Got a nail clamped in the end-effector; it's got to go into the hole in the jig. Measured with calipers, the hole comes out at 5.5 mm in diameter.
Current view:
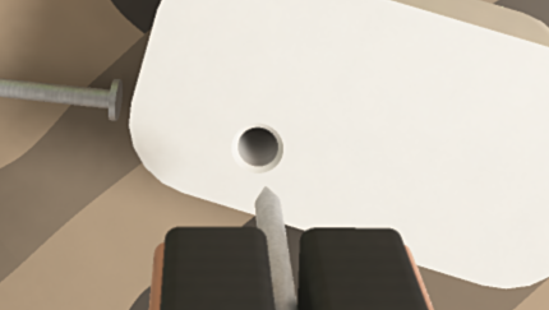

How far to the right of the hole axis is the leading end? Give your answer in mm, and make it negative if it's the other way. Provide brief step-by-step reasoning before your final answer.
Leading end at [265, 187], hole at [257, 148]
Gap along the axis ≈ 16.0 mm
Pushed straight in, it lands at [271, 149]
Its miss has a component of 14.3 px to the right
Scale that way ≈ 7.61 px/mm
Offset = 14.3 / 7.61 = 1.9 mm
=> 1.9

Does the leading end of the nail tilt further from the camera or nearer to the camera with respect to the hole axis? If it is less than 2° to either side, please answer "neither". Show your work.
Leading end at [265, 187]
20 mm back along its center line: [276, 271]
If it were straight, that would be at [255, 251]
The difference has a component of 16.3 px further from the camera
At about 9.42 px/mm, that's 16.3 / 9.42 = 1.7 mm
Its back end leans asin(1.7 / 20) = 5° that way, so its leading end points nearer to the camera
=> Nearer

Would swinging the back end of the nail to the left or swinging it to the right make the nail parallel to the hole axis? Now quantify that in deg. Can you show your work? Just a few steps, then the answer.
Leading end at [265, 187]
20 mm back along its center line: [276, 271]
If it were straight, that would be at [255, 251]
The difference has a component of 24.5 px to the right
At about 10.04 px/mm, that's 24.5 / 10.04 = 2.4 mm
Its back end leans asin(2.4 / 20) = 7° that way, so its leading end points to the left
=> 7° left
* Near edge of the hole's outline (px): [261, 128]
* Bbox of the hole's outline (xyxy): [237, 128, 278, 168]
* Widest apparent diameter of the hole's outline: 41 px
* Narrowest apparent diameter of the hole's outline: 39 px
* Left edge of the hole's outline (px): [237, 144]
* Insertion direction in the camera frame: [0.11, -0.18, 0.98]
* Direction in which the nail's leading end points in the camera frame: [0.00, -0.29, 0.96]
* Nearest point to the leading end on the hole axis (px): [249, 186]
